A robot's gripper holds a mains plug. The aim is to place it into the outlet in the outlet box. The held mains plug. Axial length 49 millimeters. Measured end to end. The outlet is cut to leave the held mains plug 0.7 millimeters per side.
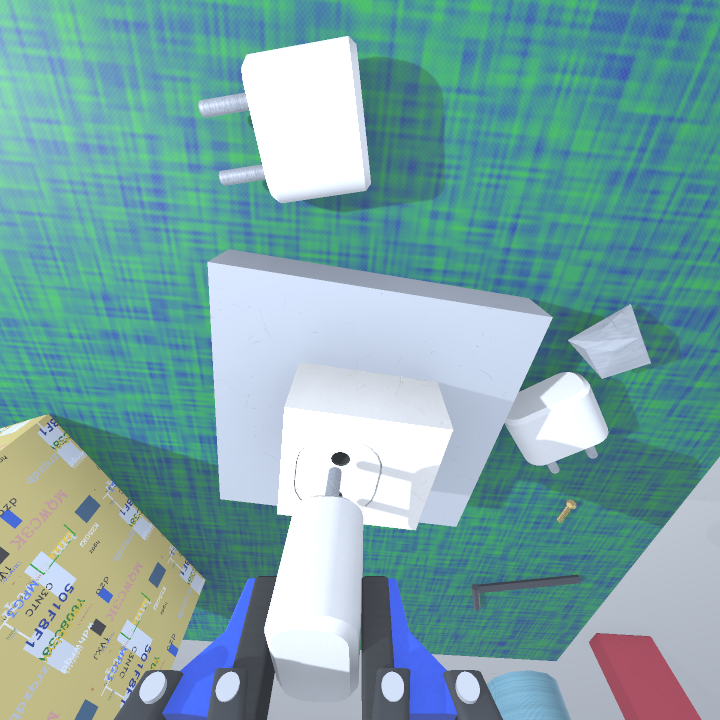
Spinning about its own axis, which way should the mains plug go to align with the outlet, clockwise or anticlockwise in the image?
It should go clockwise.
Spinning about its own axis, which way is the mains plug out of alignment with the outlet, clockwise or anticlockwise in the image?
It's out anticlockwise.
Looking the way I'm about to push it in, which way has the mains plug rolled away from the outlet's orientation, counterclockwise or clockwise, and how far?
Counterclockwise, 9°.
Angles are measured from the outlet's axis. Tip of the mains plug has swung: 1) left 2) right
2
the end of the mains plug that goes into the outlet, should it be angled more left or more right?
left
